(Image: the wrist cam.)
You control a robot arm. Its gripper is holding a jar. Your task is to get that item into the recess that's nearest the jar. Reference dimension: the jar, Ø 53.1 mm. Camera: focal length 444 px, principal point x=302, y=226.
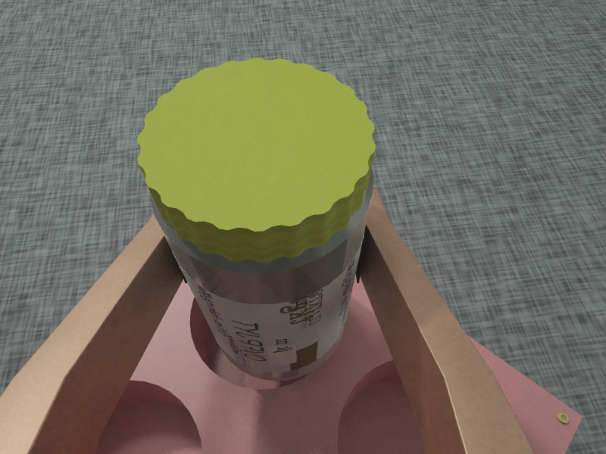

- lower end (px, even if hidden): x=279, y=315
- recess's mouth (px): x=265, y=311
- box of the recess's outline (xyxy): [190, 247, 340, 389]
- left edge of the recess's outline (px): x=189, y=324
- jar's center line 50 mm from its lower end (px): x=272, y=254
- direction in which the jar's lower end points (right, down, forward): [0.00, 0.55, 0.84]
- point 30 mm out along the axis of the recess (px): x=259, y=279
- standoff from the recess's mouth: 3.9 mm
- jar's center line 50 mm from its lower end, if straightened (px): x=272, y=255
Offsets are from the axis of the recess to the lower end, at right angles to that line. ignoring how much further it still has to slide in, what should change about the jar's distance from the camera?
make it farther
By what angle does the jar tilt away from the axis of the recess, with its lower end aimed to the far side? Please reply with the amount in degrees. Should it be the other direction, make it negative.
0
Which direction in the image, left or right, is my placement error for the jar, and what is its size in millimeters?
Right, 5.5 mm
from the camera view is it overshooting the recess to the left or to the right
to the right
